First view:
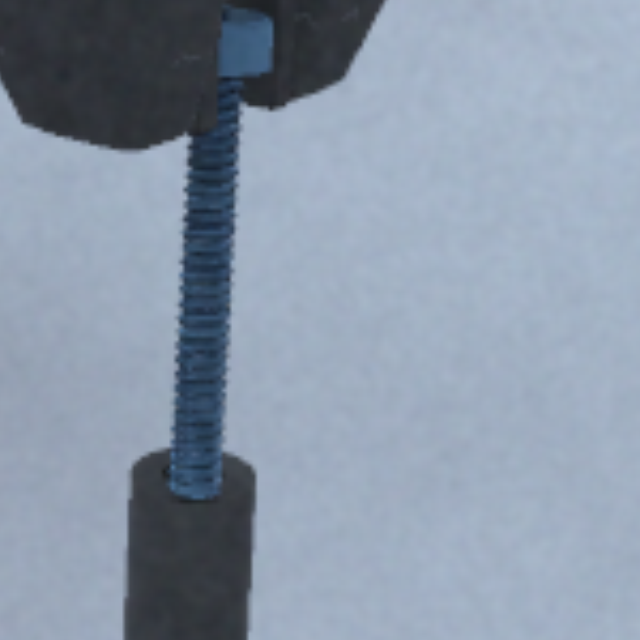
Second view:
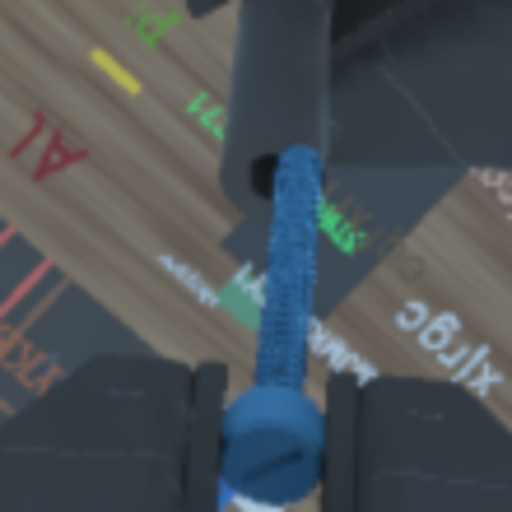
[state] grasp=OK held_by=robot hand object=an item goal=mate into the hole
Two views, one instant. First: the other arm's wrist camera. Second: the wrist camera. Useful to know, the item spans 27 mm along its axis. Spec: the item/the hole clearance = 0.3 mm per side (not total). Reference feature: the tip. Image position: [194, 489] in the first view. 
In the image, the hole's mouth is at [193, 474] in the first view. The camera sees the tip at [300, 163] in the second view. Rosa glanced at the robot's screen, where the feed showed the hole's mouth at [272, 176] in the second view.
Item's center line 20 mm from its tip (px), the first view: [214, 136]
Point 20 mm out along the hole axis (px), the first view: [210, 131]
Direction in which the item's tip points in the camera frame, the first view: [-0.05, 0.99, 0.12]
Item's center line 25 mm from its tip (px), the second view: [273, 443]
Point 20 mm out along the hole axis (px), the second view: [256, 390]
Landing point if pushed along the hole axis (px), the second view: [300, 161]
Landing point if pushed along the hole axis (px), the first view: [194, 492]

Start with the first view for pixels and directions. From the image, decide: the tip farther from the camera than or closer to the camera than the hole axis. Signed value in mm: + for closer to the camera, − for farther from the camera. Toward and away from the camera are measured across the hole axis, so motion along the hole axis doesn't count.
2.3

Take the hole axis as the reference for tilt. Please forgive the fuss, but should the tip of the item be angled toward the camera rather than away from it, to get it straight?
No
